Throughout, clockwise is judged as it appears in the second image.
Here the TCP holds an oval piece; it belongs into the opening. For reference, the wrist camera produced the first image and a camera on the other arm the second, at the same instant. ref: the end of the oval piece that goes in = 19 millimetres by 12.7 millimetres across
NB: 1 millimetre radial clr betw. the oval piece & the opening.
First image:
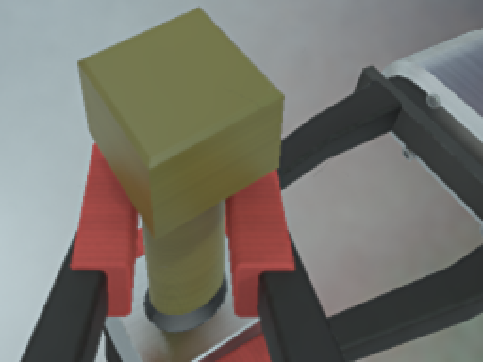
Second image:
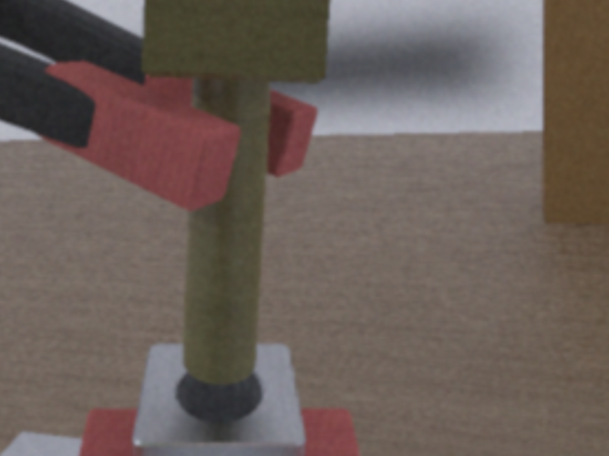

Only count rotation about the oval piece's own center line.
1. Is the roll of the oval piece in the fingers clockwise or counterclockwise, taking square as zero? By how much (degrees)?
Counterclockwise, 32°
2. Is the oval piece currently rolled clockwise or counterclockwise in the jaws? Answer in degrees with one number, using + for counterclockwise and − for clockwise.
+32
